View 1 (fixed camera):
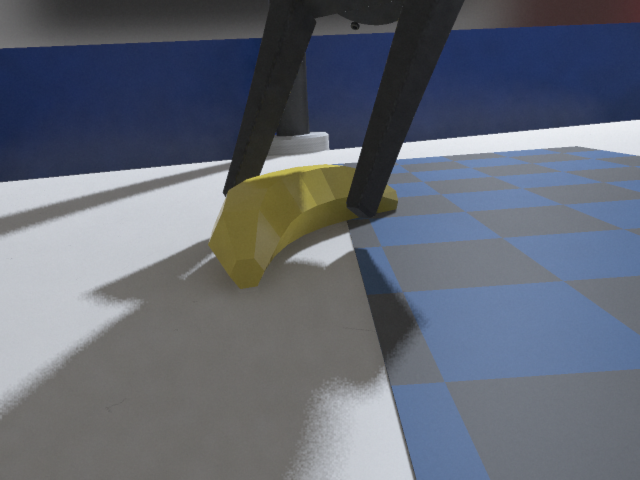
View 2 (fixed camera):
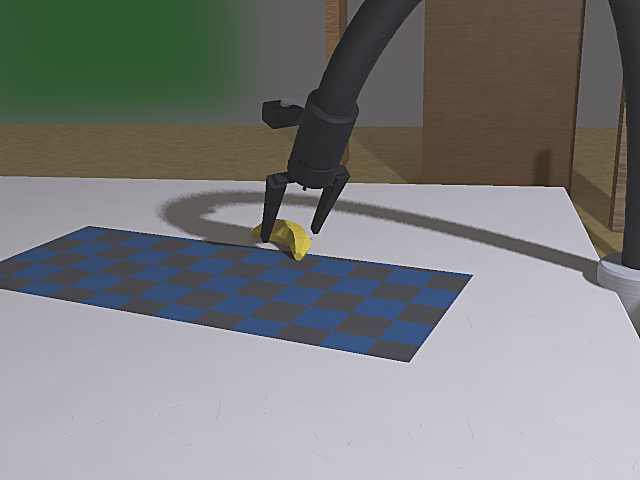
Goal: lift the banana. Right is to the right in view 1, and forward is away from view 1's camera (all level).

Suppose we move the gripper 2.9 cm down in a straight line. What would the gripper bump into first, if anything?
The table
